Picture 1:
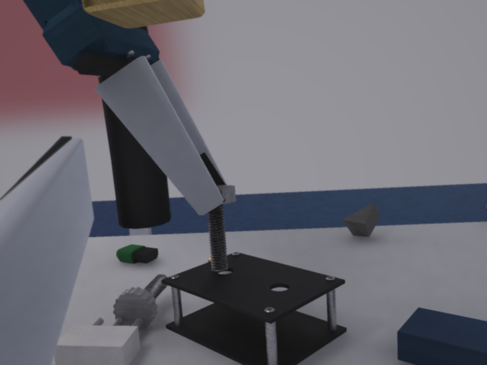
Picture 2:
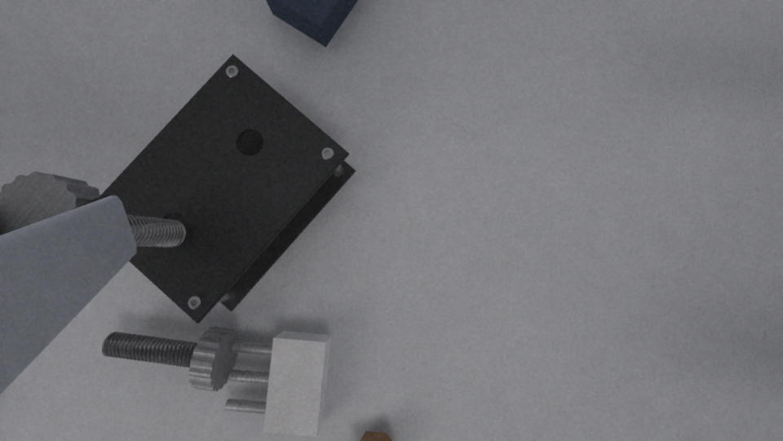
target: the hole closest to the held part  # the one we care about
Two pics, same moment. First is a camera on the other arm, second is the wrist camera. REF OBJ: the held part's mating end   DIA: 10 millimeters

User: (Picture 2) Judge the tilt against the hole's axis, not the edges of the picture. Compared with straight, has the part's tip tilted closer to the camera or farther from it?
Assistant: Closer to the camera.

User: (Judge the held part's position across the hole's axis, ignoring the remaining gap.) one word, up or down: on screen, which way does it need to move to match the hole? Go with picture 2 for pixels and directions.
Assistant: up

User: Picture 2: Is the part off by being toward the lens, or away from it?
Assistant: Toward the lens, 1.6 mm.
